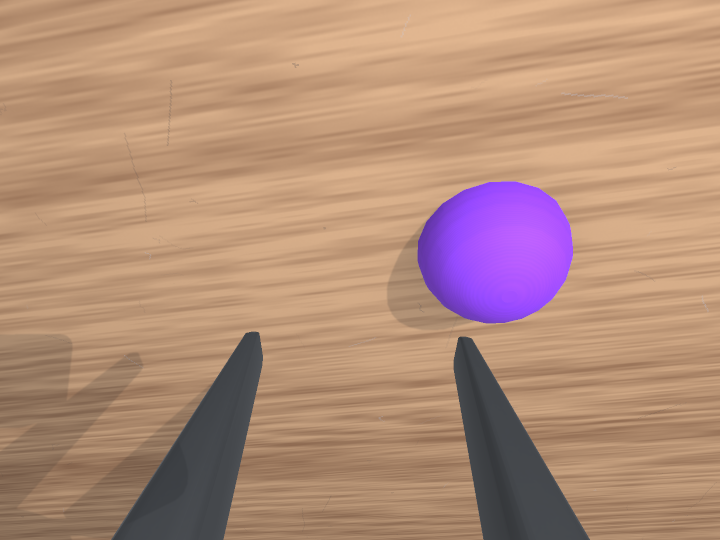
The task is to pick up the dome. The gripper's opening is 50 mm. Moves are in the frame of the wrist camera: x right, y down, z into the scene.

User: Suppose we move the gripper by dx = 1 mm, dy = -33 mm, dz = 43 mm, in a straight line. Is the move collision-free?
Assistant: Yes.

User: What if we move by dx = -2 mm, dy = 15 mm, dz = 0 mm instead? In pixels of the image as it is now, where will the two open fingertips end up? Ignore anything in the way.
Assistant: (252, 403) and (447, 407)
